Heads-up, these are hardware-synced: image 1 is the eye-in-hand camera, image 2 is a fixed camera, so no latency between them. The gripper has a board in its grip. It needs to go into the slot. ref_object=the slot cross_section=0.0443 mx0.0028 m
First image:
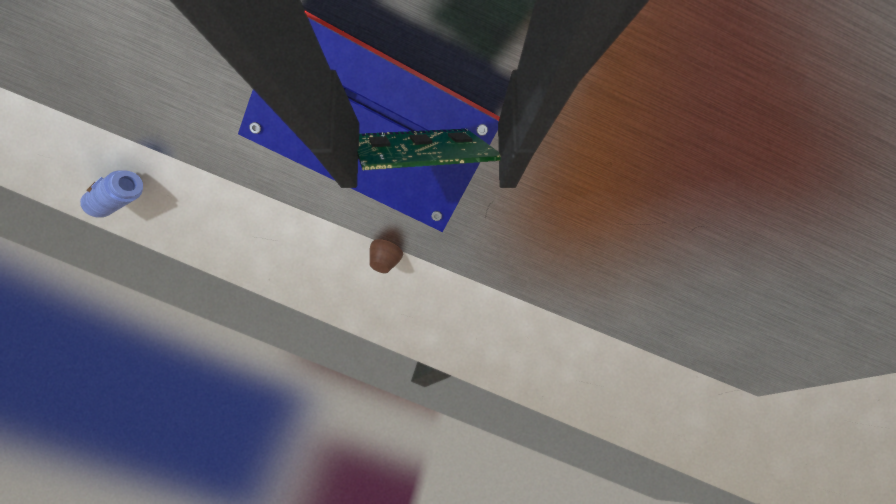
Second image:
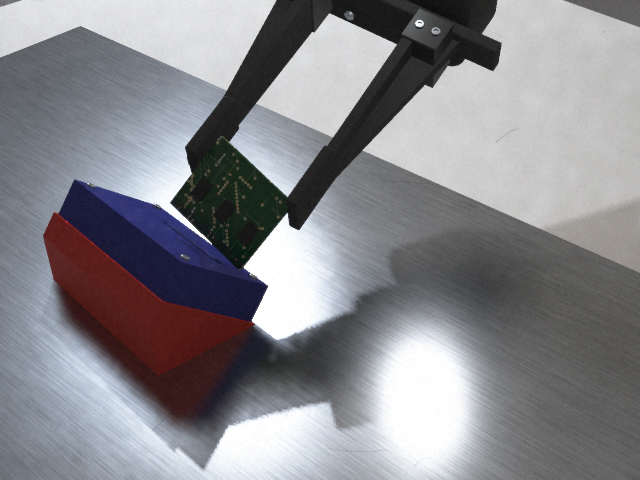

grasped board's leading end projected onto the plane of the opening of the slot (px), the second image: (199, 248)
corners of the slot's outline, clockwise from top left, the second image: (162, 221), (167, 222), (223, 264), (218, 262)
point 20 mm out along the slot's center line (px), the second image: (212, 200)
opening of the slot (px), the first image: (395, 118)
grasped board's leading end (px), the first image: (410, 133)
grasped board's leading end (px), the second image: (204, 236)

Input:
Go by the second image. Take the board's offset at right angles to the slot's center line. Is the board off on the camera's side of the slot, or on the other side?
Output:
the camera's side
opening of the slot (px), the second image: (192, 242)

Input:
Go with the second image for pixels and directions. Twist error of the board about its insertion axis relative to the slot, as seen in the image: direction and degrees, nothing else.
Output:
counterclockwise 27°

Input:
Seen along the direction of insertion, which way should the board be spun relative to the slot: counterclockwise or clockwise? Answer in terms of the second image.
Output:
It should be spun clockwise.
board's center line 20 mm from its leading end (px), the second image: (232, 201)

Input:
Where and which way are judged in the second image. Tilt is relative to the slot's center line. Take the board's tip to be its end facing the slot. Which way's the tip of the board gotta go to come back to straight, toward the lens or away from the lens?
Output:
Toward

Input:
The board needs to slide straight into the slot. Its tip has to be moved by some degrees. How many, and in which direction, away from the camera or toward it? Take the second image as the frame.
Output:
12 degrees, toward the camera.
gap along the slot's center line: 5.7 mm

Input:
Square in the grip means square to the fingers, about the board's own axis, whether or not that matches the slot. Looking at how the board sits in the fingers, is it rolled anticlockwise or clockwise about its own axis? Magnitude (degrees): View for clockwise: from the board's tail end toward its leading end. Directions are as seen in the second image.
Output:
1° clockwise
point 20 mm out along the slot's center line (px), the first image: (390, 124)
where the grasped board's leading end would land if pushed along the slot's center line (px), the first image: (411, 131)
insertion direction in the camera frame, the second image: [-0.44, 0.89, 0.13]
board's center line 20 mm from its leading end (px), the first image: (422, 147)
